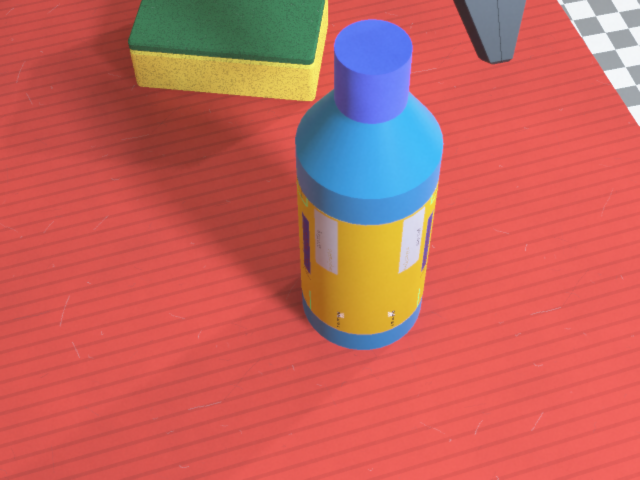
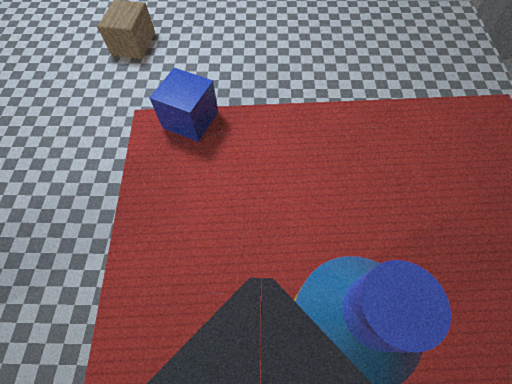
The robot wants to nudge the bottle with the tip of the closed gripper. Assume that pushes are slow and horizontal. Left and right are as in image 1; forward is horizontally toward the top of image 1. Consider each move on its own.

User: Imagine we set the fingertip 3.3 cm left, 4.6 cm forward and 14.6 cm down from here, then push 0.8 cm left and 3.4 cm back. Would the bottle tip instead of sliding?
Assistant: No.

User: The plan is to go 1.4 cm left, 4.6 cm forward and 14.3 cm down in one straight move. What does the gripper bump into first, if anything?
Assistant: Nothing

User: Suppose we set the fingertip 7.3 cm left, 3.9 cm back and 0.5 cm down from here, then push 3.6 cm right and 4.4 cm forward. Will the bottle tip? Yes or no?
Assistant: Yes

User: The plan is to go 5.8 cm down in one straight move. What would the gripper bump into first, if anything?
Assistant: Nothing
